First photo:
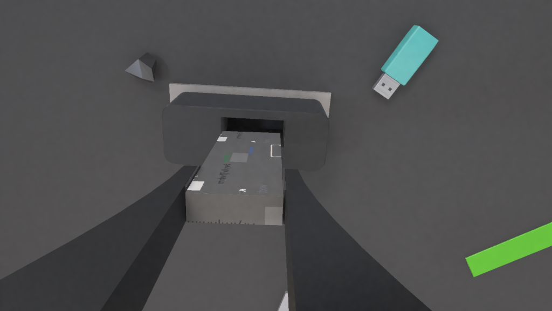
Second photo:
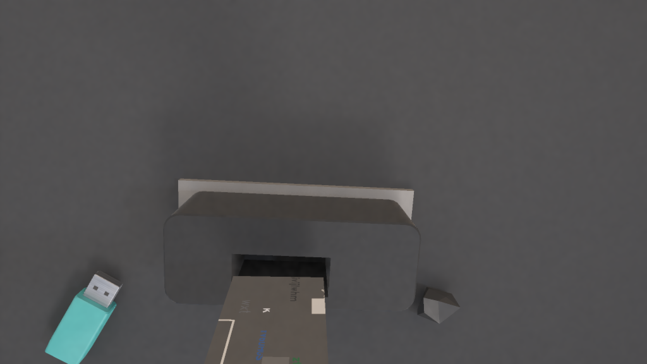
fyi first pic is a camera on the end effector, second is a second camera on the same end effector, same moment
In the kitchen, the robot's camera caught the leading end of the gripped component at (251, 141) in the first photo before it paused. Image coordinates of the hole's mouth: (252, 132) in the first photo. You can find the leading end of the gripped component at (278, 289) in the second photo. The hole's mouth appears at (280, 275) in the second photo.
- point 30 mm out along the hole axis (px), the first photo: (249, 151)
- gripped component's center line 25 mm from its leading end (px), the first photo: (248, 154)
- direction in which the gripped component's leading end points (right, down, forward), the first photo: [0.00, -0.28, 0.96]
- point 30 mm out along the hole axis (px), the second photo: (274, 317)
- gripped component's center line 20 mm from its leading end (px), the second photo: (273, 325)
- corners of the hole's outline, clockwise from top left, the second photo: (231, 253), (330, 257), (328, 297), (231, 294)
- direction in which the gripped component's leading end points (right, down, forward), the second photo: [-0.03, -0.30, 0.96]
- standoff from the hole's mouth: 13 mm
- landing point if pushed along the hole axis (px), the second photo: (280, 274)
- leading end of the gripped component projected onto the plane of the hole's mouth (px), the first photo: (252, 133)

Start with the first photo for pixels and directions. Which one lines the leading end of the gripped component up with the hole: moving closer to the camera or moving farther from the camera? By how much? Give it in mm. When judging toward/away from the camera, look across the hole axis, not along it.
1 mm closer

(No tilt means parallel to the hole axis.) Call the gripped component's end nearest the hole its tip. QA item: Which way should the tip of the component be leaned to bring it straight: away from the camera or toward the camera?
The tip should be leaned 5° toward the camera.

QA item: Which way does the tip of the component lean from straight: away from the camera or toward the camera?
The tip leans 5° away from the camera.

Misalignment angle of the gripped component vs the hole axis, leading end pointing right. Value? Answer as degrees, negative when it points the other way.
1

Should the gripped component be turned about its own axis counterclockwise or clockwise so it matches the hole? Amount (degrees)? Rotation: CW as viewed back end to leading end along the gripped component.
1° clockwise

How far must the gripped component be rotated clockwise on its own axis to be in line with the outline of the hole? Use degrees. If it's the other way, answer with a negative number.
1
